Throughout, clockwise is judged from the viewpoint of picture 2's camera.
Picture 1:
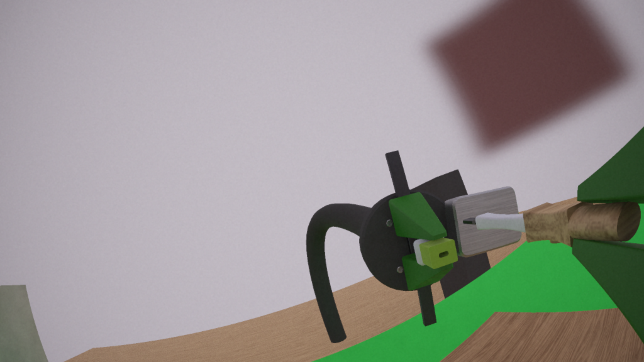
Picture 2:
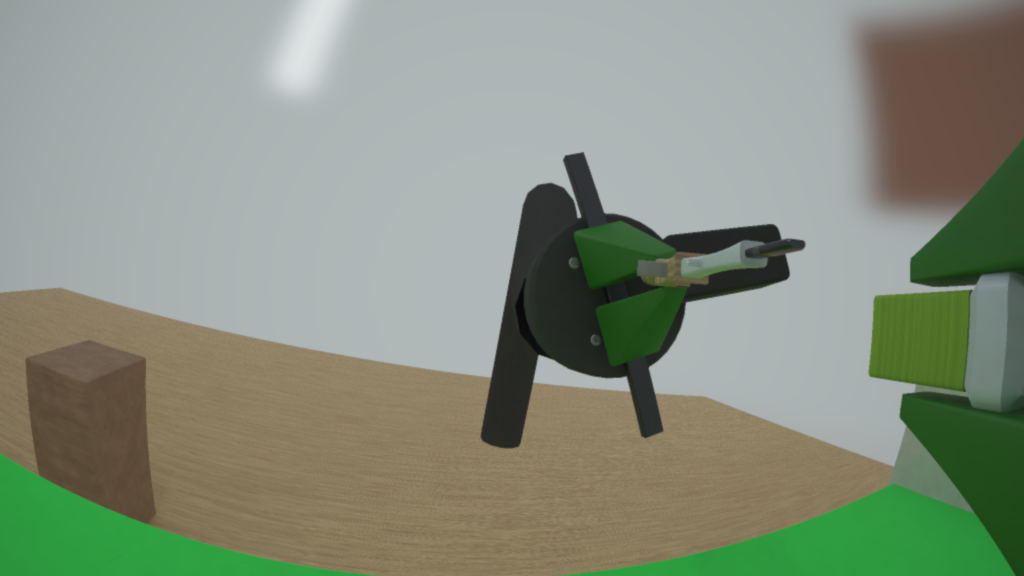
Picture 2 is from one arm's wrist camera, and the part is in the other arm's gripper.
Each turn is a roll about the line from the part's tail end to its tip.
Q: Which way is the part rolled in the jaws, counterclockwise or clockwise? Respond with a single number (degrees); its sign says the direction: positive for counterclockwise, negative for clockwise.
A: -18

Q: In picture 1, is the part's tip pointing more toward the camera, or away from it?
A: away

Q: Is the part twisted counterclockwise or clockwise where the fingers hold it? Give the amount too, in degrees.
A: clockwise, 18 degrees
